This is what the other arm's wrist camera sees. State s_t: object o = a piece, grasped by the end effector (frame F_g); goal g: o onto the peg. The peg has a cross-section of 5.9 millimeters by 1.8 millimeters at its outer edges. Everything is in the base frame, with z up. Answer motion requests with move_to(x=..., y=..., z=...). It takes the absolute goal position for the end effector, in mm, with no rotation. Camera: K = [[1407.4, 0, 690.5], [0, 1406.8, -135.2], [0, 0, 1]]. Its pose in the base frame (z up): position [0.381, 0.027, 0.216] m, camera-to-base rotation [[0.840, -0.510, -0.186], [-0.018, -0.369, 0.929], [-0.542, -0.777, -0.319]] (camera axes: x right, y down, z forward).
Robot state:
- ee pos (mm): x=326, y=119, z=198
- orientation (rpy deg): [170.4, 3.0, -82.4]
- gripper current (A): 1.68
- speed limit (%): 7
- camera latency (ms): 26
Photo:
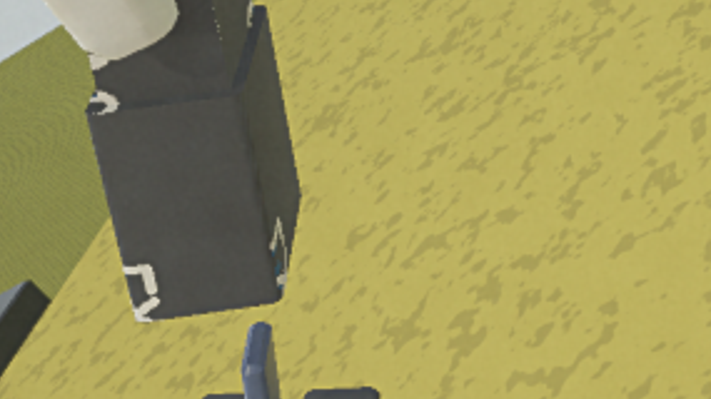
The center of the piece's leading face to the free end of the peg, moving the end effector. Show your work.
Now at x=326, y=119, z=198
Move by x=-2, y=-1, z=-7
x: 326 - 2 = 324
y: 119 - 1 = 118
z: 198 - 7 = 191
Final answer: move_to(x=324, y=118, z=191)

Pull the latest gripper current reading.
1.68 A

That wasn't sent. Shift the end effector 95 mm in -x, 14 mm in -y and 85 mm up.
move_to(x=231, y=105, z=283)
